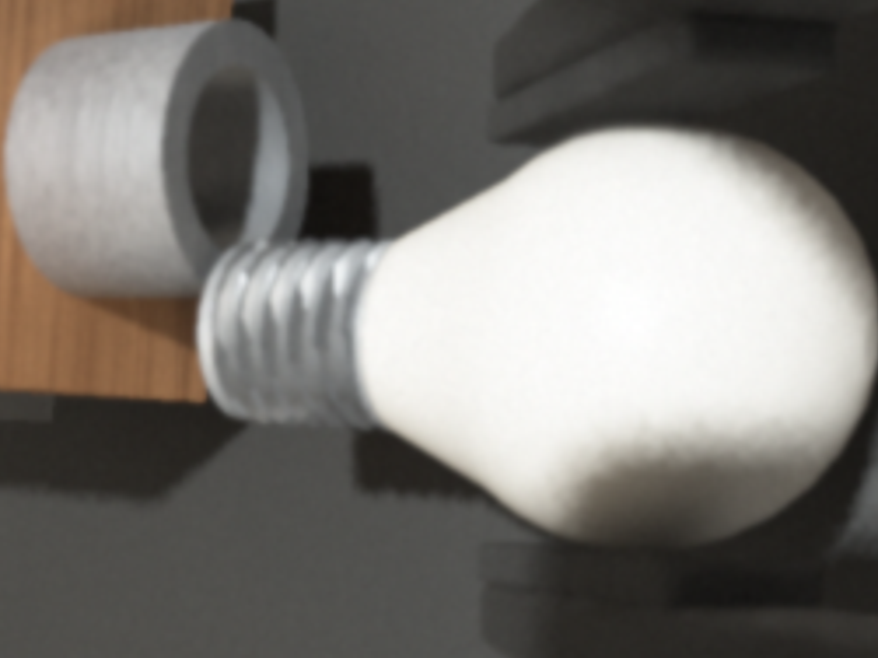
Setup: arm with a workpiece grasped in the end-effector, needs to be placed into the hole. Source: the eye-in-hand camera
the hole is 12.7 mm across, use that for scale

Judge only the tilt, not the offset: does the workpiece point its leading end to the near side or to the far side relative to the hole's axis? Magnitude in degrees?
0°
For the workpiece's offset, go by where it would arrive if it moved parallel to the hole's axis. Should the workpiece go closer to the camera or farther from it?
Farther
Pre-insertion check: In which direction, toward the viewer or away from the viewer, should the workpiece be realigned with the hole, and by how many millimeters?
Away from the viewer, 3.7 mm
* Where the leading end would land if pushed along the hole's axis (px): (210, 331)
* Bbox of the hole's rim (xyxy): [186, 63, 288, 256]
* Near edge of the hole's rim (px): (186, 158)
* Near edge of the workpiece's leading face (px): (195, 336)
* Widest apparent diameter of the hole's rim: 193 px
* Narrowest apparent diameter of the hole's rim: 101 px
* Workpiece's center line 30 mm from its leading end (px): (713, 342)
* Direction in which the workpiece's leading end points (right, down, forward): [-0.79, -0.10, 0.61]
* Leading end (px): (244, 331)
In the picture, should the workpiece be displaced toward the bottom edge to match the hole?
No
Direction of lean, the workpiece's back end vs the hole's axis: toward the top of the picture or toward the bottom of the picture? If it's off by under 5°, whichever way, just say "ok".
ok
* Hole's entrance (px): (239, 161)
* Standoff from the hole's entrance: 2.7 mm
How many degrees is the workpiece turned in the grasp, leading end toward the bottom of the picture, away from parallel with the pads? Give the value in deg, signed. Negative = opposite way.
-4
